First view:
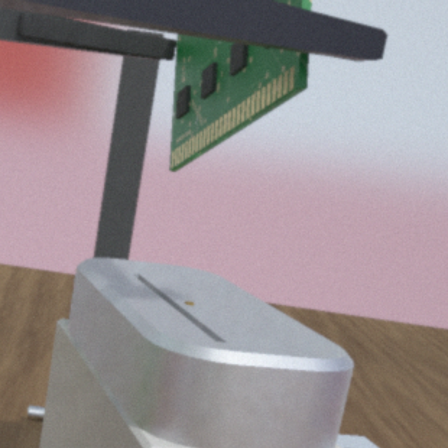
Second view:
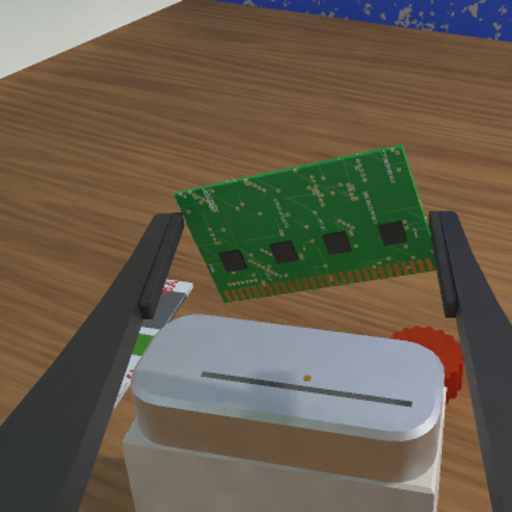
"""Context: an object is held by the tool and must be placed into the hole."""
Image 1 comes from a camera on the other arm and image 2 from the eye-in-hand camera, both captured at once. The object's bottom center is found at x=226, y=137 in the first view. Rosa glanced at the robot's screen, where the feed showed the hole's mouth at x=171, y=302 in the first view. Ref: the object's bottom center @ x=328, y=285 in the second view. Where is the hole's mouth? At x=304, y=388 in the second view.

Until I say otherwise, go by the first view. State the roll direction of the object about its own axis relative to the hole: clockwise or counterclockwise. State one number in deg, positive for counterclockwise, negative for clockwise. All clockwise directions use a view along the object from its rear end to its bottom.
1

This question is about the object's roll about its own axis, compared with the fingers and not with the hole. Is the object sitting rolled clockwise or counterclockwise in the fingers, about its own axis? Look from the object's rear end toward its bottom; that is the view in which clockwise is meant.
Clockwise

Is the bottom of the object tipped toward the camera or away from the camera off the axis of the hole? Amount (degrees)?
Toward, 16°

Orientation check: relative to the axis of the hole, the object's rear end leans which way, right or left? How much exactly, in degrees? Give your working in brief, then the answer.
Bottom at x=226, y=137
10 mm back along its center line: x=229, y=84
If it were straight, that would be at x=236, y=81
The difference has a component of 6.4 px left
At about 5.52 px/mm, that's 6.4 / 5.52 = 1.2 mm
Its rear end leans asin(1.2 / 10) = 7° that way, so its bottom points right
So: Left, 7°

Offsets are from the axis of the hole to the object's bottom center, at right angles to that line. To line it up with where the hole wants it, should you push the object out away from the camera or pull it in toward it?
Push out
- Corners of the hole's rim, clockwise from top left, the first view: x=131, y=273, x=139, y=274, x=225, y=341, x=214, y=340
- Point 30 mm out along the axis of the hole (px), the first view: x=197, y=151
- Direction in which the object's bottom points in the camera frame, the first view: [-0.06, 1.00, -0.04]
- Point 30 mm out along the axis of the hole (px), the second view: x=300, y=300
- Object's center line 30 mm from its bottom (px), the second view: x=287, y=184
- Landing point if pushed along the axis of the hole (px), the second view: x=330, y=384
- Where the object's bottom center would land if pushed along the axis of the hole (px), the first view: x=195, y=311
